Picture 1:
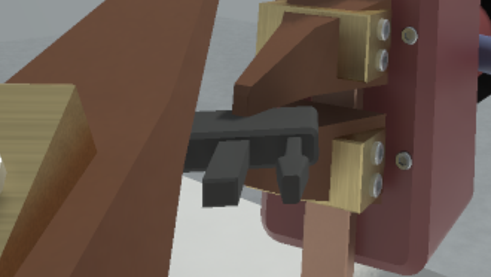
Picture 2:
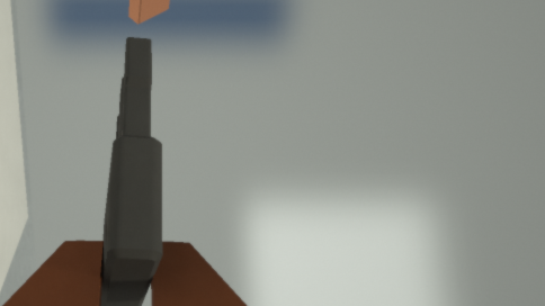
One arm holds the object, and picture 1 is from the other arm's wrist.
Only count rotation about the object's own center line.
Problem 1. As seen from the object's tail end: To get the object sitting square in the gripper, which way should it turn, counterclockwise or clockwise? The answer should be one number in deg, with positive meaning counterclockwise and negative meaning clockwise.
5
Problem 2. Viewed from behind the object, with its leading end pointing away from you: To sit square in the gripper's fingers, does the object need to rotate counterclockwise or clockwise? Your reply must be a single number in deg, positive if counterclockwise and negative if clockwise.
5
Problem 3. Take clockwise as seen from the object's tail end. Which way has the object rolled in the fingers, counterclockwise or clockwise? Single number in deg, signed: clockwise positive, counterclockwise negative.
5
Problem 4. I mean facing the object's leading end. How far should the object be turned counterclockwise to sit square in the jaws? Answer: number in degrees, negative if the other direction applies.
-5
